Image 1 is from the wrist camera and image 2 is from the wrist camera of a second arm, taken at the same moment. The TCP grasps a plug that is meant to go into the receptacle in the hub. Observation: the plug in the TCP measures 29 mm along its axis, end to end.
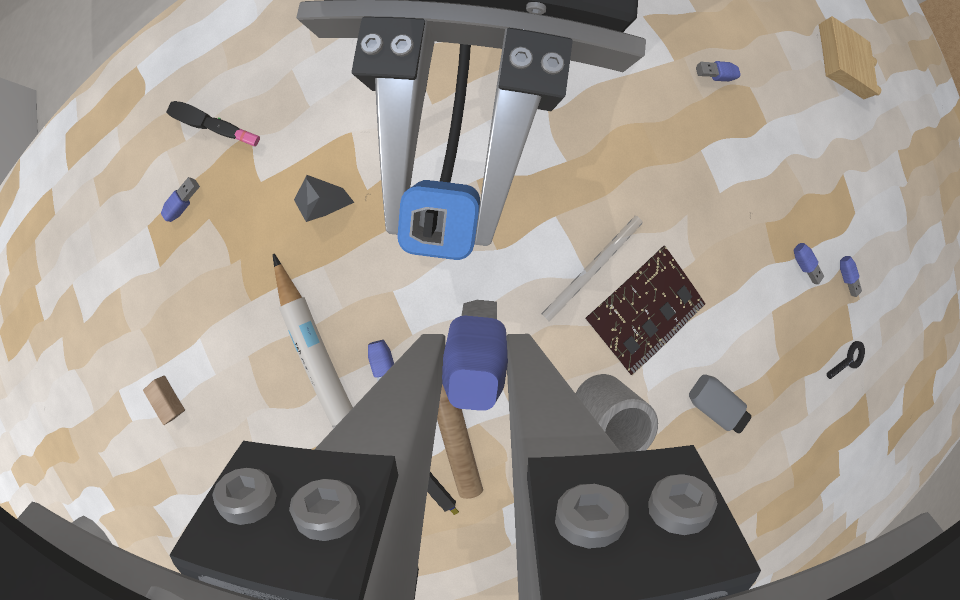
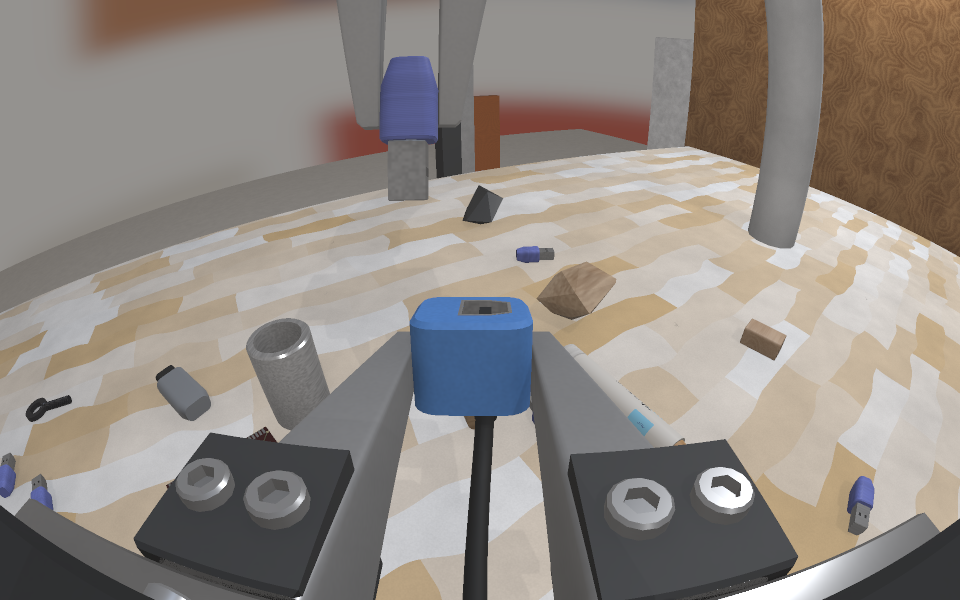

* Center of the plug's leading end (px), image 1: (478, 315)
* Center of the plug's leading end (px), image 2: (409, 200)
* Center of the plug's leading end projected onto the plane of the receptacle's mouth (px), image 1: (480, 286)
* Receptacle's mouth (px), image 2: (485, 307)
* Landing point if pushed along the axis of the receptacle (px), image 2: (411, 288)
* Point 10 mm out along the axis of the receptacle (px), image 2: (485, 250)
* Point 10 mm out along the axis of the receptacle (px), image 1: (421, 235)
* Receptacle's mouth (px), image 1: (427, 225)
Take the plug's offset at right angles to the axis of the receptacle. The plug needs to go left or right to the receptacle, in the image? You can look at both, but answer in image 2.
Right
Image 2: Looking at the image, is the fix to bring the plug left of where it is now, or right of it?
The fix is to bring it right.
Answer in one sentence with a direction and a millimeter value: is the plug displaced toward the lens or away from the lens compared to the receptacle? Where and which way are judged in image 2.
It is displaced 16 mm away from the lens.
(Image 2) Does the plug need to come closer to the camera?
Yes.
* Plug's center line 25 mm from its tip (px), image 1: (473, 376)
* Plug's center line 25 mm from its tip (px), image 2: (410, 81)
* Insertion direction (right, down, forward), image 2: [0.00, 0.97, 0.24]
